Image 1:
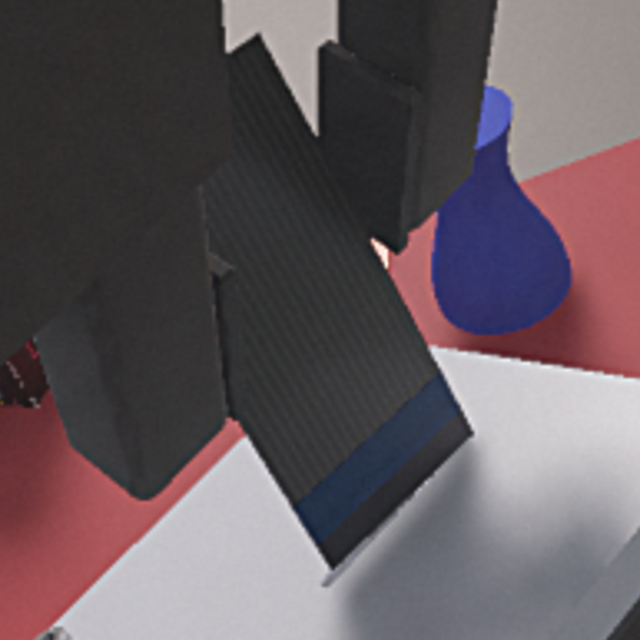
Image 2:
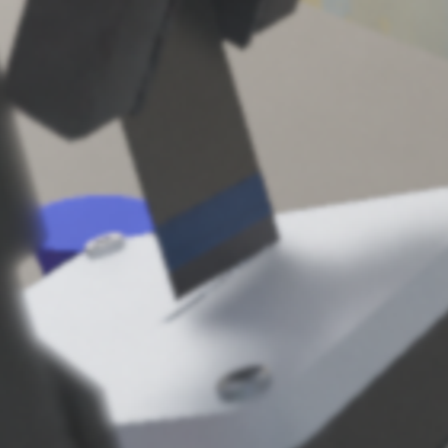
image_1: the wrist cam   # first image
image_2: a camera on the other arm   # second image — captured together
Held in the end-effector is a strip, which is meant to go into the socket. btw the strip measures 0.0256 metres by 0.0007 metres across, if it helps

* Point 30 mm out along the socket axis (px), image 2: (145, 67)
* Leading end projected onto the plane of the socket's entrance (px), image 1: (409, 506)
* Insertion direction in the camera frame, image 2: [0.29, 0.92, 0.28]
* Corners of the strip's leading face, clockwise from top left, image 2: (176, 301), (276, 241), (280, 240), (180, 300)
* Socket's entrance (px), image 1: (395, 508)
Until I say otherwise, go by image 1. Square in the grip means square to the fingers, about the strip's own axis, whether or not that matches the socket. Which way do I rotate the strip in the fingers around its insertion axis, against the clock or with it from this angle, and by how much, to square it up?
Against the clock, 3°
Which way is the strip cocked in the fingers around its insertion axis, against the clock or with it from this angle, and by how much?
With the clock, 3°
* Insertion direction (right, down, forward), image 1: [0.50, 0.76, 0.41]
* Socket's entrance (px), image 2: (219, 282)
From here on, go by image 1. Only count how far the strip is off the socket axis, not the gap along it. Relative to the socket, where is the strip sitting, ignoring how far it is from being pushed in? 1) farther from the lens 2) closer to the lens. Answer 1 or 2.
2
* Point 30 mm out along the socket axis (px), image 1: (268, 320)
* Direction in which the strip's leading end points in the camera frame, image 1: [0.46, 0.80, 0.39]
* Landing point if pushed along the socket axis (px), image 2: (233, 278)
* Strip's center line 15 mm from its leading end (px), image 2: (197, 161)
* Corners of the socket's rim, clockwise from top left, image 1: (459, 434), (467, 436), (327, 587), (320, 584)
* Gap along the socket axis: 1 mm
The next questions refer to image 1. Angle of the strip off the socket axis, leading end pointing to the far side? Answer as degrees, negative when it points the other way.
-2
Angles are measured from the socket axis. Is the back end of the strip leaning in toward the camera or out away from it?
away
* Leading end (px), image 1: (404, 499)
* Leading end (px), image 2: (230, 269)
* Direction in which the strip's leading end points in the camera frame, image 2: [0.26, 0.94, 0.22]
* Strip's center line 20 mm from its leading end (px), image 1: (329, 369)
